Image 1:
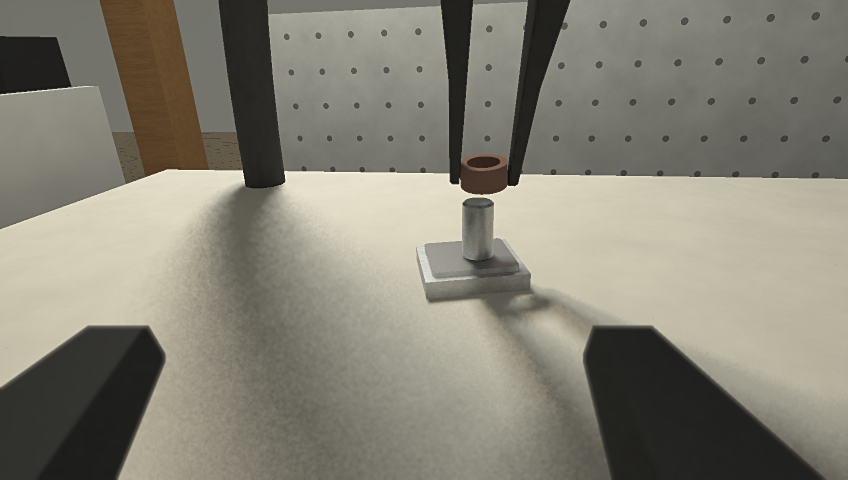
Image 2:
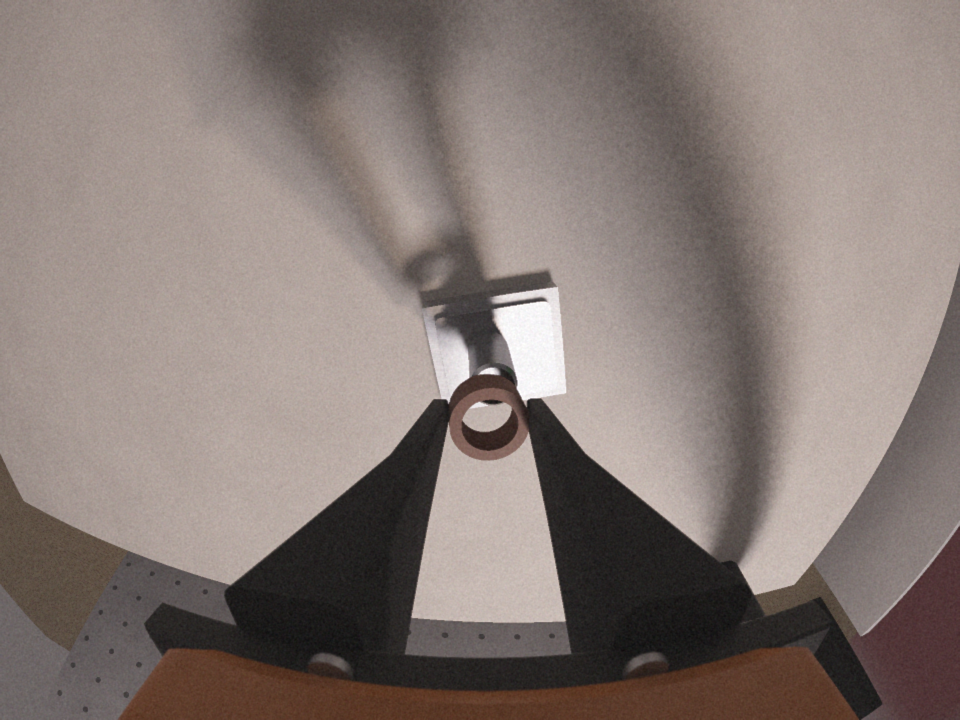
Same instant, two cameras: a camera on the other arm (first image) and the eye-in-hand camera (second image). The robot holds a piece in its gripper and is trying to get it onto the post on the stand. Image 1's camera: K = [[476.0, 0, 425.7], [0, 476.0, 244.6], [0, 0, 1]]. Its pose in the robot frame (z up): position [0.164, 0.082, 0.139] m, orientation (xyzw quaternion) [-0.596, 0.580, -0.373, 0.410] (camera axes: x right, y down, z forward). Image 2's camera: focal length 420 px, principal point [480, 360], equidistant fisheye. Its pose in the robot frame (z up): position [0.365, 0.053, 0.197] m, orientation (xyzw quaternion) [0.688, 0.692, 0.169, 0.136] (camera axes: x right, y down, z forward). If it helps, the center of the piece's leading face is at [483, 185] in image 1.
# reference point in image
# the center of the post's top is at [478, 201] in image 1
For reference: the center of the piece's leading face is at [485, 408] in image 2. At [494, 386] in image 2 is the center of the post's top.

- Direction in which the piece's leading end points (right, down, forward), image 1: [0.08, 0.87, 0.49]
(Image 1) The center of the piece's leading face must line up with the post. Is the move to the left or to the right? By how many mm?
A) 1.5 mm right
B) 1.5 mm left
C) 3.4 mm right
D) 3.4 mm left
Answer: D
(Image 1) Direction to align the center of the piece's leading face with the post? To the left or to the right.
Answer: Left
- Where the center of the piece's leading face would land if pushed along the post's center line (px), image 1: [483, 198]
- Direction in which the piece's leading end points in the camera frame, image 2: [-0.09, -0.30, 0.95]
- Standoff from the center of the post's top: 8.6 mm
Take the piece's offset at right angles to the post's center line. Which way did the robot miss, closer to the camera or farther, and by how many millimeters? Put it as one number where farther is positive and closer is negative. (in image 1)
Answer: +5.1 mm
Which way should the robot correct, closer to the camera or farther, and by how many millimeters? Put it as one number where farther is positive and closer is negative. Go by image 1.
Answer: -5.1 mm
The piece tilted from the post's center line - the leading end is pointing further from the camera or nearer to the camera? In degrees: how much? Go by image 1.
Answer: 7 deg further
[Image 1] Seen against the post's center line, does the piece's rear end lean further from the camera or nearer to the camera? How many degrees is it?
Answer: 7 deg nearer
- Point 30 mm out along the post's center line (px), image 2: [500, 429]
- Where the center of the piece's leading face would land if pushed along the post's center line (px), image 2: [484, 397]
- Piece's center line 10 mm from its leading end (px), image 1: [483, 170]
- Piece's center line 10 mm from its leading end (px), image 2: [488, 419]
